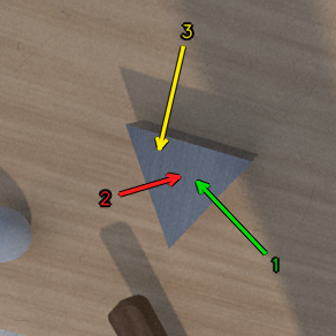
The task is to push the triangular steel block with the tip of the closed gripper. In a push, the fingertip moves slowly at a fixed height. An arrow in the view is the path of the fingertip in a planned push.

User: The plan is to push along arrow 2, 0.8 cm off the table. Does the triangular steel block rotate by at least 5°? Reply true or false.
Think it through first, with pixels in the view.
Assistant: The push goes from (120, 194) to (178, 177).
In the view, it goes mostly right.
The center of mass is at (188, 175).
The push's line passes through the center of mass.
Pushing right, through the center of mass, slides it with almost no turn.
Answer: false
